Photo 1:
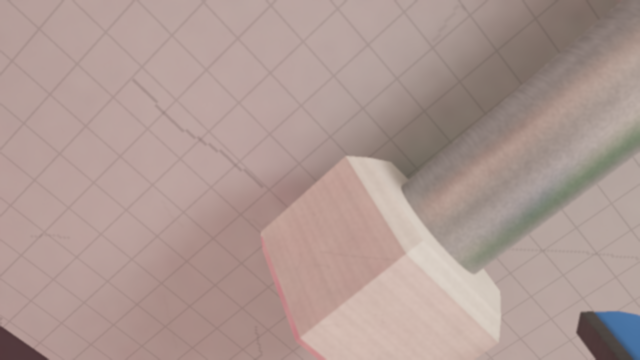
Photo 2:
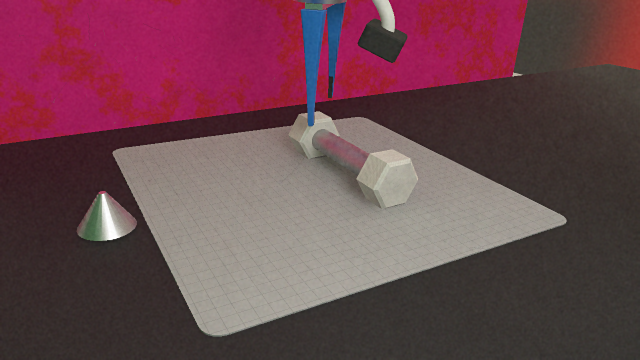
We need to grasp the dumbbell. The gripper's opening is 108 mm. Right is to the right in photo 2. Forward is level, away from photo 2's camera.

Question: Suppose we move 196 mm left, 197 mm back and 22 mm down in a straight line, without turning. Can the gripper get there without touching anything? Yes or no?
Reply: Yes
